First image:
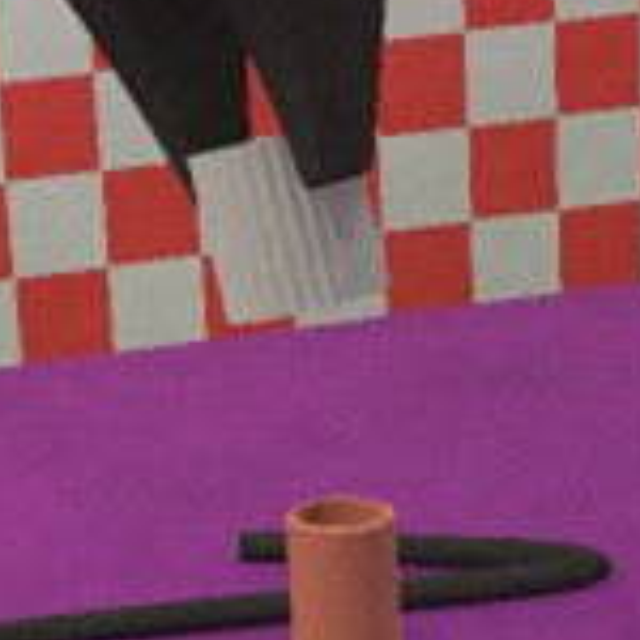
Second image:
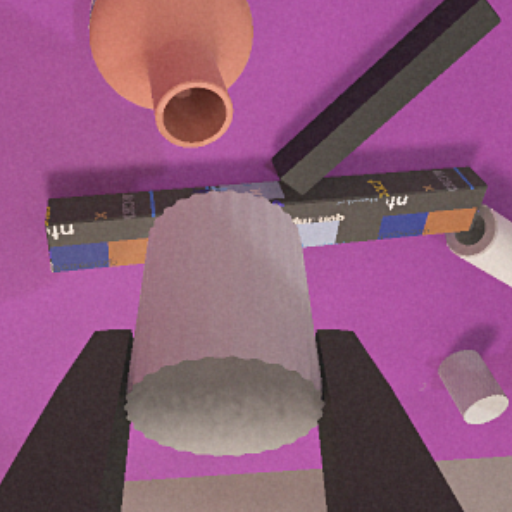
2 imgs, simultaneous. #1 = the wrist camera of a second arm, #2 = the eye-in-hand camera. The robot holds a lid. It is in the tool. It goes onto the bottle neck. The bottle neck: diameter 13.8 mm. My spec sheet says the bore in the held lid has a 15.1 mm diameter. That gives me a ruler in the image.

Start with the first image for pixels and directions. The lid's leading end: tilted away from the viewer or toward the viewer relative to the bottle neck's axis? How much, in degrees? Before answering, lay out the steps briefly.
If it were straight, the lid would be seen about 78° from end-on
It's seen about 84° from end-on
Its tail end leans 84 - 78 = 6° away from the viewer, so its leading end points toward the viewer
Answer: Toward, 6°
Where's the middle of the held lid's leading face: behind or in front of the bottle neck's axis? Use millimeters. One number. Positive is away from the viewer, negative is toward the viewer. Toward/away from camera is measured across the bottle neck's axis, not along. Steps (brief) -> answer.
The first image: leading end at [308, 303], bottle neck at [340, 513]
The second image: leading end at [224, 245], bottle neck at [195, 115]
Let g be the gap along the axis, d the offset away from the first image's camera, and s the offset to the right in the first image
s ≈ -2.6 mm
In the first image it looks 26.5 mm out along the axis: 0.95 g + 0.32 d = 26.5
In the second image it looks 17.8 mm out along the axis: 0.53 g - 0.63 d - 0.57 s = 17.8
Solving: g = 28.5 mm, d = -1.9 mm
Answer: -1.9
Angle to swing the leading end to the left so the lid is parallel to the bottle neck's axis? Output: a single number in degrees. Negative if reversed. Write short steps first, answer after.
Leading end at [308, 303]
20 mm back along its center line: [270, 148]
If it were straight, that would be at [299, 144]
The difference has a component of 29.7 px to the left
At about 8.22 px/mm, that's 29.7 / 8.22 = 3.6 mm
Its tail end leans asin(3.6 / 20) = 10° that way, so its leading end points to the right
Answer: 10
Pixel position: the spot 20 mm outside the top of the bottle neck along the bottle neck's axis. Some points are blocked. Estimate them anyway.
[332, 363]
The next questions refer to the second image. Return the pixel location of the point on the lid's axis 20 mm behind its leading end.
[224, 396]
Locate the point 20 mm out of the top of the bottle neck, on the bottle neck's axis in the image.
[214, 187]
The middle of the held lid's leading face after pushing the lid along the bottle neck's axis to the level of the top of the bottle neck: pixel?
[194, 130]
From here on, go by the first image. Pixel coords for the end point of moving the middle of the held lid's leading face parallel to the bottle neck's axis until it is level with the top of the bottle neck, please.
[319, 518]
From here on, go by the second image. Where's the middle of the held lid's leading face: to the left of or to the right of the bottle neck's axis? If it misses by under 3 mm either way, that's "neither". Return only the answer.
neither
